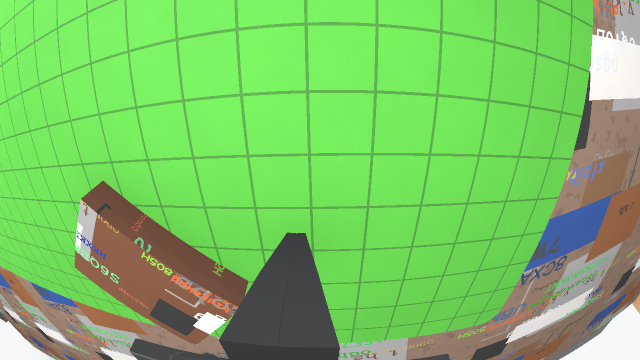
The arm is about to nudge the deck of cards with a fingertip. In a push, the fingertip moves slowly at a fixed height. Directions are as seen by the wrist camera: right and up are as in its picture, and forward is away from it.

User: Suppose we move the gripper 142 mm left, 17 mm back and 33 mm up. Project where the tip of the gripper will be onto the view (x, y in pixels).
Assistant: (57, 174)

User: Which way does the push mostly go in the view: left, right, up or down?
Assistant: left

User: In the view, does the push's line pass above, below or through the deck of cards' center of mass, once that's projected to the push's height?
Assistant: Above it

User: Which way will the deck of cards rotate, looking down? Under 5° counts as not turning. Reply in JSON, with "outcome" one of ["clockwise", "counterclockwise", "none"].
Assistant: {"outcome": "counterclockwise"}
